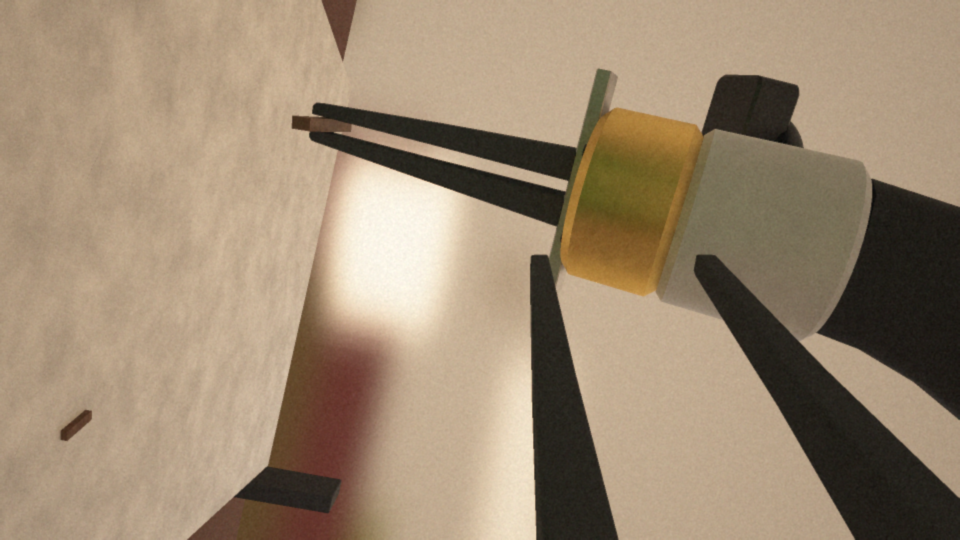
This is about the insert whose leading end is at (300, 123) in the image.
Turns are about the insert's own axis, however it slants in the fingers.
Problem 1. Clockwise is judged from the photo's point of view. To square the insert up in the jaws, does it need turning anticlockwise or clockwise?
clockwise
